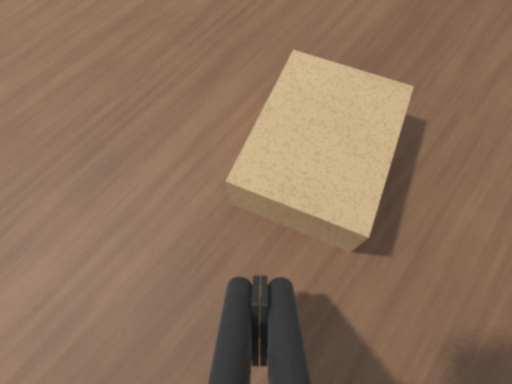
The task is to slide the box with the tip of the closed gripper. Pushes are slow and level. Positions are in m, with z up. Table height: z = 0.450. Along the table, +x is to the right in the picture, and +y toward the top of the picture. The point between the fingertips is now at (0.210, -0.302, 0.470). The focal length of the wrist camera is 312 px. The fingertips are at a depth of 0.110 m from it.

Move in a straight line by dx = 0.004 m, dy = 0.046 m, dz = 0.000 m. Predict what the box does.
It slides, and turns clockwise by about 10° (seen from above).

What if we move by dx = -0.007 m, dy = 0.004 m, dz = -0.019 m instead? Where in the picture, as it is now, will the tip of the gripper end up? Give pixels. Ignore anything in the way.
(242, 297)

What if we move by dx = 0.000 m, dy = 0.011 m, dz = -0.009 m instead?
(259, 275)
